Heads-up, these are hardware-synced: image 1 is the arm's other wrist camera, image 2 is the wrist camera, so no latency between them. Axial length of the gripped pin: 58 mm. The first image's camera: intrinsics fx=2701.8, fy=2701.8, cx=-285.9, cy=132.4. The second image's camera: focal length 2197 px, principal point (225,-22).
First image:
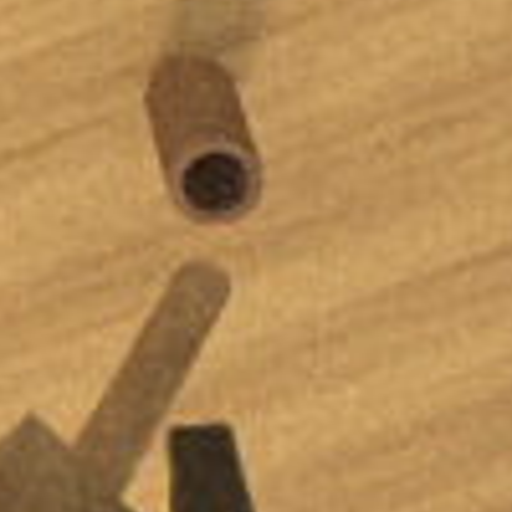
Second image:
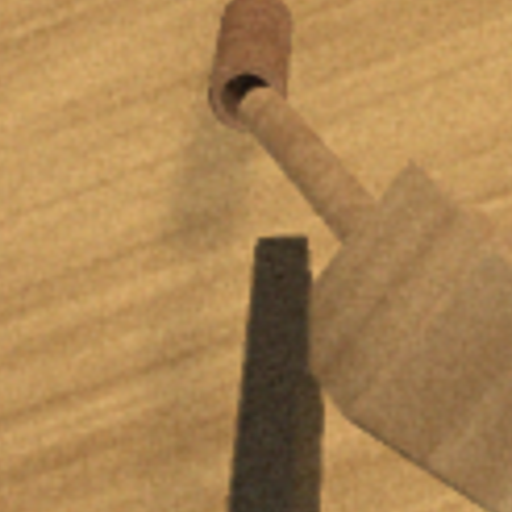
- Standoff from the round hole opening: 11.5 mm
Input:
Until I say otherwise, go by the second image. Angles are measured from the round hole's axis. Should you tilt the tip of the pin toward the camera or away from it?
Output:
toward
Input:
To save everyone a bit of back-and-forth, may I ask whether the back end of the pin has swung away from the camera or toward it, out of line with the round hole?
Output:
Toward
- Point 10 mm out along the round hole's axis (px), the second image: (241,139)
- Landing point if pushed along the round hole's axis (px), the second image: (267,62)
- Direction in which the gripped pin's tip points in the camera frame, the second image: [-0.27, -0.28, 0.92]
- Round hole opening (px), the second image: (247,97)
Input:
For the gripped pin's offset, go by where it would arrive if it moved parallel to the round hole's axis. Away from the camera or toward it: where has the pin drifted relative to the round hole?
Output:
Toward it
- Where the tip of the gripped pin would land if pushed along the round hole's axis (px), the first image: (186,227)
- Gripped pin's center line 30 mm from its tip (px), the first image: (94,475)
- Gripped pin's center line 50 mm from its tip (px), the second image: (455,336)
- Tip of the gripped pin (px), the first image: (202,285)
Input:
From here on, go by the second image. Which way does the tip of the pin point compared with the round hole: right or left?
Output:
Left
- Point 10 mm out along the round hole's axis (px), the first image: (229,231)
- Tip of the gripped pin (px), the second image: (262,109)
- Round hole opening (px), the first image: (215,182)
